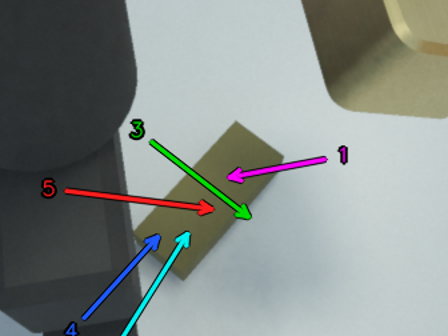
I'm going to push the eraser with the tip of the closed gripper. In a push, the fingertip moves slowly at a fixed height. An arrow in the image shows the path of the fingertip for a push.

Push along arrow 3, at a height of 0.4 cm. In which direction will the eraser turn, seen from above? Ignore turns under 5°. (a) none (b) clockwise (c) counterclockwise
b
